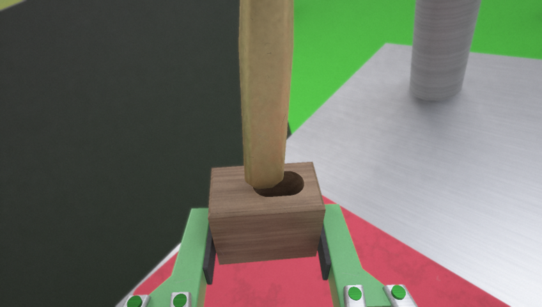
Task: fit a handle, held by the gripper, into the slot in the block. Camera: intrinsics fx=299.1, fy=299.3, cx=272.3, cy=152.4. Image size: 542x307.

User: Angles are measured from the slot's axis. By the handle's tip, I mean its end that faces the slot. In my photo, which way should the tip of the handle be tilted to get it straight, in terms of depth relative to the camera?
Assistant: Away from the camera

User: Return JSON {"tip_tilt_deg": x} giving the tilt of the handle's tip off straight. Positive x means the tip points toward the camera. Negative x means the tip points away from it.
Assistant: {"tip_tilt_deg": 2.0}

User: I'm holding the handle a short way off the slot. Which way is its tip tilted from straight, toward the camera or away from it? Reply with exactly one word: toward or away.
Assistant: toward

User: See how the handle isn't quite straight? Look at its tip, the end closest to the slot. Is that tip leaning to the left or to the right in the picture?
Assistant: Left

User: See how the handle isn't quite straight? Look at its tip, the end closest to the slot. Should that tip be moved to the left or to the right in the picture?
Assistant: Right

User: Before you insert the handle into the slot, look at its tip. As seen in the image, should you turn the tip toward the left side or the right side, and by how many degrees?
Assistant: The right side, 1.5 degrees

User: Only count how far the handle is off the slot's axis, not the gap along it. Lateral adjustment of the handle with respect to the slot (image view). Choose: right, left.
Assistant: Right

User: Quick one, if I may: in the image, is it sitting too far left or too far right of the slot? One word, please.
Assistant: left

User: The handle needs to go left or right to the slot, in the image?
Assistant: Right

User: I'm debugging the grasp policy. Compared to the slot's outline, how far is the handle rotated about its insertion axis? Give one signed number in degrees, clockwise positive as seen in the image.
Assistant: -4.2°
